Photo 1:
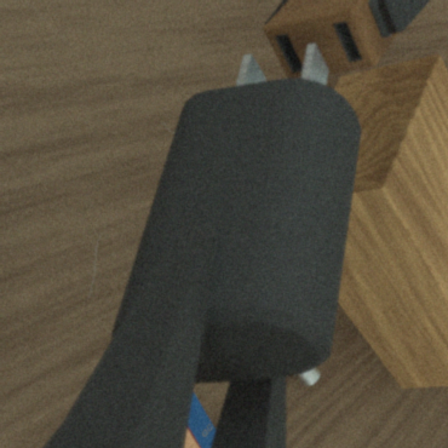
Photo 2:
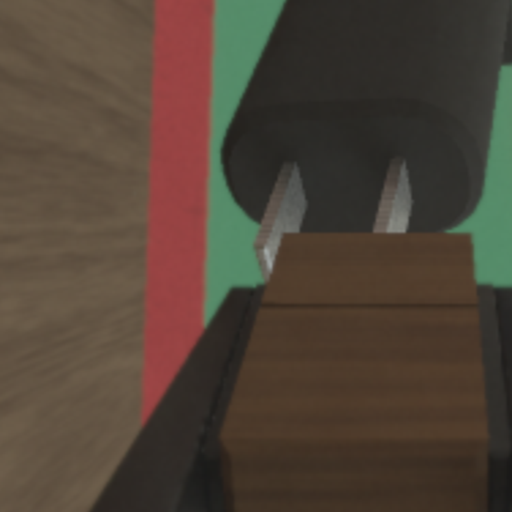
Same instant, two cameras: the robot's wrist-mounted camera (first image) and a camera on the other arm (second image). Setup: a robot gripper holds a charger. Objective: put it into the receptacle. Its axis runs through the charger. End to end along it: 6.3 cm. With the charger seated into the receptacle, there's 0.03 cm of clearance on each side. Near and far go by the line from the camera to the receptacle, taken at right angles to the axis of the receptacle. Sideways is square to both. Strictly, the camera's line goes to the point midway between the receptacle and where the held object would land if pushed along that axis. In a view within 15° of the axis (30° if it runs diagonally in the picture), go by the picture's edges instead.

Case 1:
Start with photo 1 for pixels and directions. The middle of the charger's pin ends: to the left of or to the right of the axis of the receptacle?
Left

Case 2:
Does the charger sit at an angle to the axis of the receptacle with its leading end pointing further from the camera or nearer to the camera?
Nearer

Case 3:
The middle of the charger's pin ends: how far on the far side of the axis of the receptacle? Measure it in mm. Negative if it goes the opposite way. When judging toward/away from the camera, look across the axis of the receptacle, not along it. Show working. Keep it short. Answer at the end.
Photo 1: leading end at (287, 60), receptacle at (318, 48)
Photo 2: leading end at (323, 268), receptacle at (378, 281)
Let g be the gap along the axis, d the offset away from photo 1's camera, and s the offset to the right in photo 1
s ≈ -2.8 mm
In photo 1 it looks 5.7 mm out along the axis: 0.58 g + 0.81 d + 0.01 s = 5.7
In photo 2 it looks -6.0 mm across the axis (right is positive): -0.91 d + 0.4 s = -6.0
Solving: g = 2.4 mm, d = 5.4 mm
Answer: +5.4

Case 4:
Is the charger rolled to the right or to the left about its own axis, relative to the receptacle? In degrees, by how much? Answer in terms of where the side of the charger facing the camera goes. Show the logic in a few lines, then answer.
Across its leading end, its midline runs from (252, 66) to (322, 55)
Matched to the receptacle, that would run from (254, 69) to (320, 51)
So it's rolled about 7° to the right
Answer: Right, 7°

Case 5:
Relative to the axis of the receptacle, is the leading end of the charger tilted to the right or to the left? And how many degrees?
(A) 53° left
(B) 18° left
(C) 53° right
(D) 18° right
B

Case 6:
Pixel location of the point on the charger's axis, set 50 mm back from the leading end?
(237, 282)

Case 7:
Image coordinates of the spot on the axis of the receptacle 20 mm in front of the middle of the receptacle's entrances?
(274, 101)

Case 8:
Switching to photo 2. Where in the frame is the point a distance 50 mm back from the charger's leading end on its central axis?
(392, 31)

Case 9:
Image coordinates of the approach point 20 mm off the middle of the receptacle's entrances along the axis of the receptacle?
(386, 209)

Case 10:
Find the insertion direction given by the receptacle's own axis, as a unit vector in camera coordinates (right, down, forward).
[-0.01, 0.38, -0.92]

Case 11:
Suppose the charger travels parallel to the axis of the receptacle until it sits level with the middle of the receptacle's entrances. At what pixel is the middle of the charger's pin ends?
(321, 278)

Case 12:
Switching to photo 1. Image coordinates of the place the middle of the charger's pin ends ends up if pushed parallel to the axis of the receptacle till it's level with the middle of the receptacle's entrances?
(292, 54)
